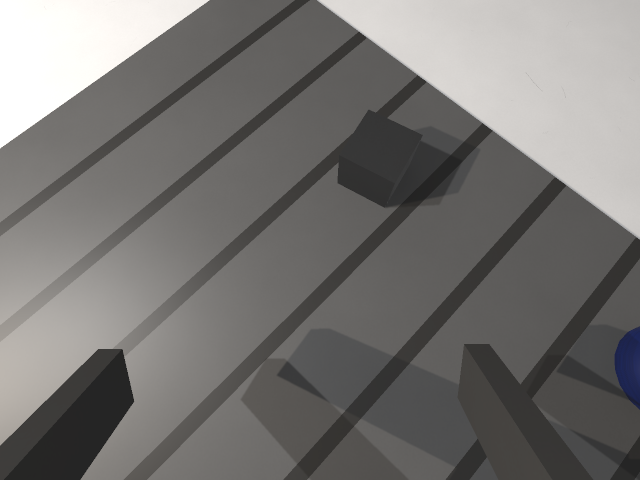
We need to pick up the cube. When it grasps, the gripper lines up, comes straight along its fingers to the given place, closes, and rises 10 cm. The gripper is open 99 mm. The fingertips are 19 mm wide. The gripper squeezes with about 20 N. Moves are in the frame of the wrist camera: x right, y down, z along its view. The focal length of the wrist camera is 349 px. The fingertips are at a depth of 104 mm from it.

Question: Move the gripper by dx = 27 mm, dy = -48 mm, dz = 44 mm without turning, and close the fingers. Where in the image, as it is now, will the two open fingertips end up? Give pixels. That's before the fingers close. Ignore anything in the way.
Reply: (249, 223) and (482, 219)

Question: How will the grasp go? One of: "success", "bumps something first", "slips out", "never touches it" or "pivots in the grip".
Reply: never touches it

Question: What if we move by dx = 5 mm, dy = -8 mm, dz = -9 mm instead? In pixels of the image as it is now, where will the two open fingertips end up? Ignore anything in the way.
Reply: (126, 359) and (491, 354)

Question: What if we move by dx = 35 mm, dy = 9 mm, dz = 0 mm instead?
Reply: (244, 406) and (576, 402)
